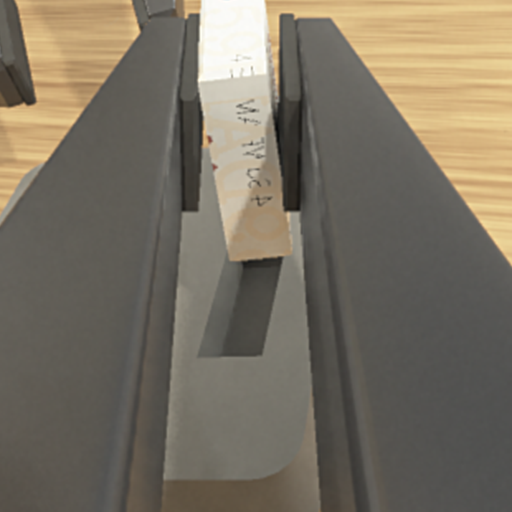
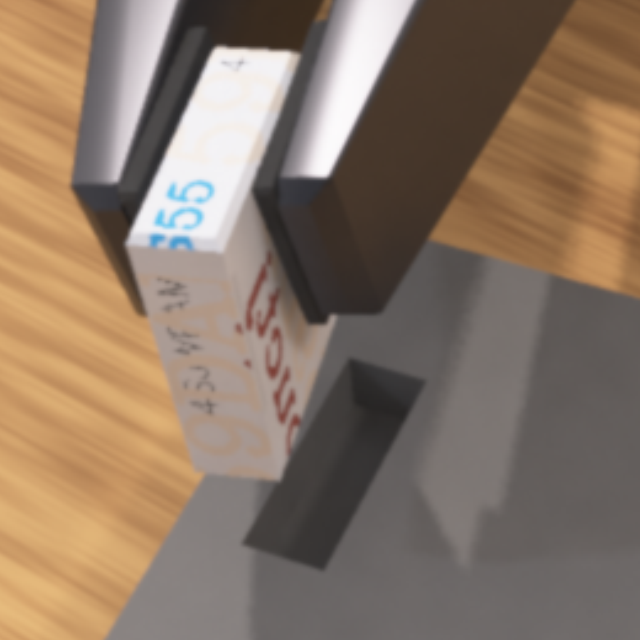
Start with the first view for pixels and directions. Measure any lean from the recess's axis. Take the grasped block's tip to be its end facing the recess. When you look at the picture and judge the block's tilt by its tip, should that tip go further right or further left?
The tip should go further right.

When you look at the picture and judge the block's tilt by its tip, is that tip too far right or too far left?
The tip is too far left.

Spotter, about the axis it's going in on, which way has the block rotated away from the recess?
Counterclockwise

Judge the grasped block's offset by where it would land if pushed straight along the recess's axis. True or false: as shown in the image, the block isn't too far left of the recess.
True

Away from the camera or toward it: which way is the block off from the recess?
away

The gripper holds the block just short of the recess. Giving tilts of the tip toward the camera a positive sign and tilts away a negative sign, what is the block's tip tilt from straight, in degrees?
-3°

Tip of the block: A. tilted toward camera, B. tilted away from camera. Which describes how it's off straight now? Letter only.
B

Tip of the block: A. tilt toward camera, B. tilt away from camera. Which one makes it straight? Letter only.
A
